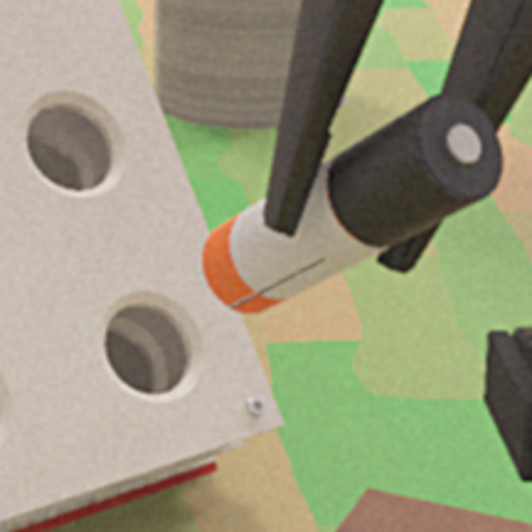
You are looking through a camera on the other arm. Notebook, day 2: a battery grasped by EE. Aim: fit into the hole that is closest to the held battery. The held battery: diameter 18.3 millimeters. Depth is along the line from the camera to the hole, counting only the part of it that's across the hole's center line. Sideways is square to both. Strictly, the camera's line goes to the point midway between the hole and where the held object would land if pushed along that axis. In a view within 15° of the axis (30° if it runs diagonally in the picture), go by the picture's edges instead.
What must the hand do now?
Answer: Swing the battery's rear end 3° toward the top of the picture, pivoting on its leading end. Shift the battery 2.5 mm toward the bottom of the picture and 3.0 mm toward the viewer. Then guide it straight in.
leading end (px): (241, 268)
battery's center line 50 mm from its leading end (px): (402, 178)
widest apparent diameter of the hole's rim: 97 px
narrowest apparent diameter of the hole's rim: 83 px
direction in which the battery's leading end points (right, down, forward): [-0.51, 0.24, 0.83]
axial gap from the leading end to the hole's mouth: 38.2 mm
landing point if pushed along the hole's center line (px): (155, 329)
